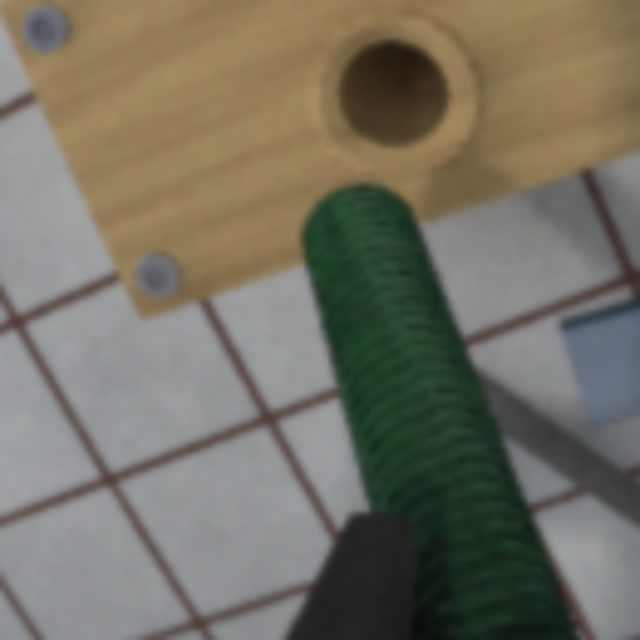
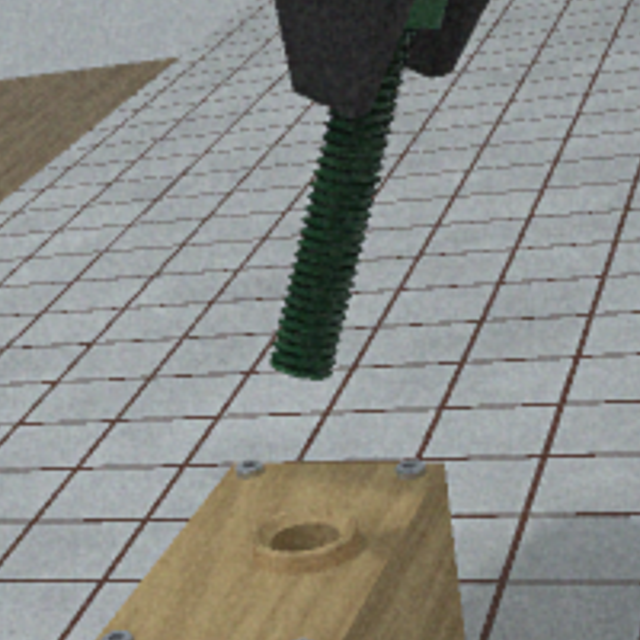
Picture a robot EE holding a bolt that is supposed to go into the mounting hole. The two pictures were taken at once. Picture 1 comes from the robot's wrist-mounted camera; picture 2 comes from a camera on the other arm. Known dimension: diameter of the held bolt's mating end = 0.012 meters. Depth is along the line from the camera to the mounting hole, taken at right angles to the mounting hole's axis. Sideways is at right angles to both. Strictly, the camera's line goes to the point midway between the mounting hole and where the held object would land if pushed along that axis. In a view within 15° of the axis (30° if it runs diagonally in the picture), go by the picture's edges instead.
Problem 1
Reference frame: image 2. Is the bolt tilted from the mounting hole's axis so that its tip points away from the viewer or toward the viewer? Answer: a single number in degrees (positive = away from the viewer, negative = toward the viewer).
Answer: -4

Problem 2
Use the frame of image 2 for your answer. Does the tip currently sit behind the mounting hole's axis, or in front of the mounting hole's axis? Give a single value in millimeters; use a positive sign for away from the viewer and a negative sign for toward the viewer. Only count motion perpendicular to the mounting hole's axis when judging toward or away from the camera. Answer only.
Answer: -3

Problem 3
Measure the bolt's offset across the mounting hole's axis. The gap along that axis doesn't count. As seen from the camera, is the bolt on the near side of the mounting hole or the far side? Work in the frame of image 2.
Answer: near

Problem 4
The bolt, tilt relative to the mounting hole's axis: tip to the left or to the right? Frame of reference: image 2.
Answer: Left

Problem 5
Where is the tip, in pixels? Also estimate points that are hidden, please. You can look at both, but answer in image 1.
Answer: [358, 231]

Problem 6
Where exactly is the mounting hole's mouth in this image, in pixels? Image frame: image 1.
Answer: [391, 98]

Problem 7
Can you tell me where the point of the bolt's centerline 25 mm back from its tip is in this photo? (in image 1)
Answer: [408, 389]

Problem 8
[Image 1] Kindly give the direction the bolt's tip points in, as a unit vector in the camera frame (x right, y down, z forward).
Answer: [-0.27, -0.57, 0.78]

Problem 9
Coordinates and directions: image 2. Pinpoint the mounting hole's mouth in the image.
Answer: [303, 530]

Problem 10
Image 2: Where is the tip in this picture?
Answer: [300, 369]

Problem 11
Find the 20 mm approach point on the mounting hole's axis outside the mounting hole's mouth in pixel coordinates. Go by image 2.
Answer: [288, 435]

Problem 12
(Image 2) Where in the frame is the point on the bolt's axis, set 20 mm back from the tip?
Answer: [325, 263]

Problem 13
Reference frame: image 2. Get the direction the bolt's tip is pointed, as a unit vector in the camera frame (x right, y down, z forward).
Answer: [-0.18, 0.90, 0.39]

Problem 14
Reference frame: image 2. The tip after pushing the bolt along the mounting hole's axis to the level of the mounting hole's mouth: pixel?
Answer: [325, 533]

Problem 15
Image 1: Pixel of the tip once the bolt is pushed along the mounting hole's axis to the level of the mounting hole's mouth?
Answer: [398, 137]
